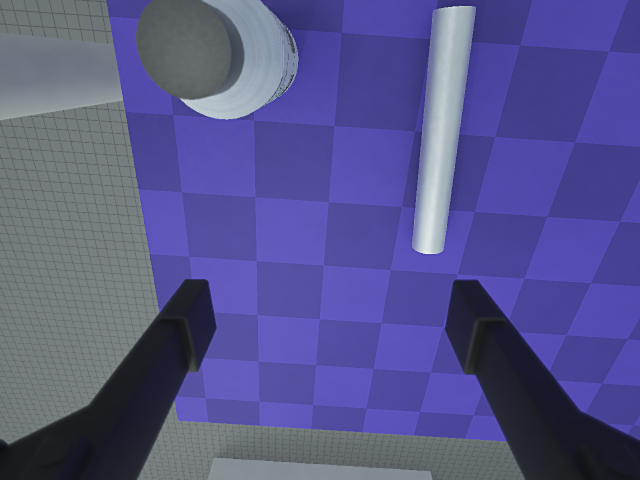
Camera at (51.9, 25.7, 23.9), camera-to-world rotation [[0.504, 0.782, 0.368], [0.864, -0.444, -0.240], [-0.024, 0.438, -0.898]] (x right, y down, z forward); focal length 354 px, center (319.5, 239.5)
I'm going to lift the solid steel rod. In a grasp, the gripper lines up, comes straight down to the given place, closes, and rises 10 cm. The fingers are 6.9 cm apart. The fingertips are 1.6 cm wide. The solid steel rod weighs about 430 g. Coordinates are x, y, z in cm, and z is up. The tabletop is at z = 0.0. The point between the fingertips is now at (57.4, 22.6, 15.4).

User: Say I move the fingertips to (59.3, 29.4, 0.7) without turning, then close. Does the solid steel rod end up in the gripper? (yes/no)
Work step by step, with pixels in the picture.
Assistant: Open fingertips: (382, 145) and (491, 144)
Their height above the table: 0.7 cm
Way in: clear.
The fingers overlap it by 1.5 cm from their tips.
Width at the pads: 2.1 cm
Once gripped, the pads press on it head-on.
Weight: about 430 g
Center of mass: (439, 144), 0.1 cm horizontally from the middle of where it's gripped
The pads can hold that.
Answer: yes

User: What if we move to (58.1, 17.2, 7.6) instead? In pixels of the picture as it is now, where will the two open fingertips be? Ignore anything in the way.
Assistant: (184, 266) and (313, 266)

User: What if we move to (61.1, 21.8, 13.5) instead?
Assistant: (270, 349) and (449, 351)
